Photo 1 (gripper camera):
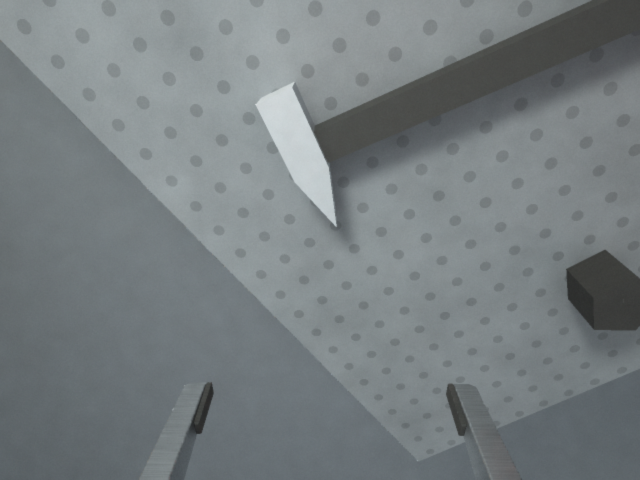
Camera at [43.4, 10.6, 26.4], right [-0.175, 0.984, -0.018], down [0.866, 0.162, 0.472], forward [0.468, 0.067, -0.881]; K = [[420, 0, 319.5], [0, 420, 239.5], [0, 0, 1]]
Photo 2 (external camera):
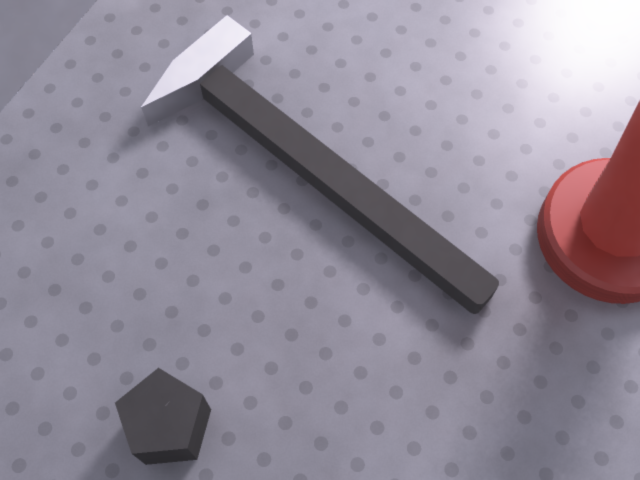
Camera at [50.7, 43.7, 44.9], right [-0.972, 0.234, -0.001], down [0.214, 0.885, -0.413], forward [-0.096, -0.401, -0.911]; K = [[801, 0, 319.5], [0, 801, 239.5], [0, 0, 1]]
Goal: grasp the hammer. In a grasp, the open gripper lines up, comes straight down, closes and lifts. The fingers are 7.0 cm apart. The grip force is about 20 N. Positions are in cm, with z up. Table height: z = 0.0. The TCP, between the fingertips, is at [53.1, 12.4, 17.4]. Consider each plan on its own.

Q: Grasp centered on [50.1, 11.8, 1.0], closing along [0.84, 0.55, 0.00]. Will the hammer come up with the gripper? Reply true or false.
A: true

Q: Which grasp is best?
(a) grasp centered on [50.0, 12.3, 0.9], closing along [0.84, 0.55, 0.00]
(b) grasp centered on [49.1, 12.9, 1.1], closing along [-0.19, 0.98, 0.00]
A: (a)

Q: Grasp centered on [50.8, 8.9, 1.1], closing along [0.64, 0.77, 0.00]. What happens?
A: A finger hits the hammer on the way in.

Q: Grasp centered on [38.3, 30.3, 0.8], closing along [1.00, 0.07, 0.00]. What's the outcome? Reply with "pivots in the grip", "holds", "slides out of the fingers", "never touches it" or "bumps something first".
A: slides out of the fingers

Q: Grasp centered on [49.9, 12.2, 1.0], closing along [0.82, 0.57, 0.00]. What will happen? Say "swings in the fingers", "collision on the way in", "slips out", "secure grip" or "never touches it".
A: secure grip

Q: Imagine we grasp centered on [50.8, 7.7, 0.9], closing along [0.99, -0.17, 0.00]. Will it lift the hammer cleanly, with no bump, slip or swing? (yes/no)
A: no
